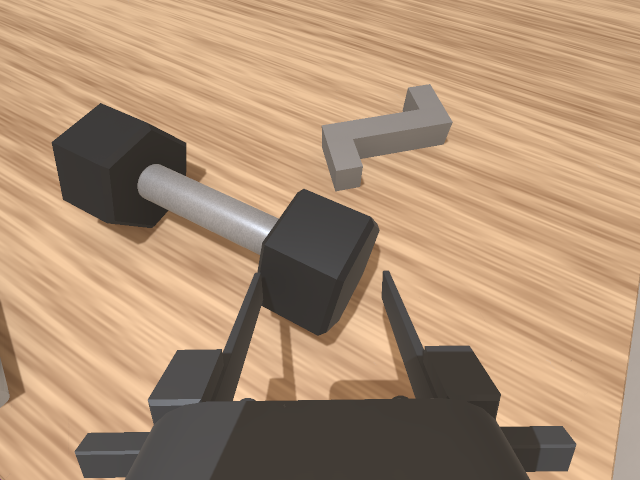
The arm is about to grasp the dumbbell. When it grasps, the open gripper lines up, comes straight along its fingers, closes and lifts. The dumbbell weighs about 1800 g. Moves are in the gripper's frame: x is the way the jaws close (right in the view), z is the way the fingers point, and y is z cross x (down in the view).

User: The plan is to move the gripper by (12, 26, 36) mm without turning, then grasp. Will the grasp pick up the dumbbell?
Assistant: No

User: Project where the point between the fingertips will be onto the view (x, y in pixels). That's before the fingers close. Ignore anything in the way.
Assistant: (342, 294)

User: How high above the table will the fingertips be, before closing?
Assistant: 6 mm
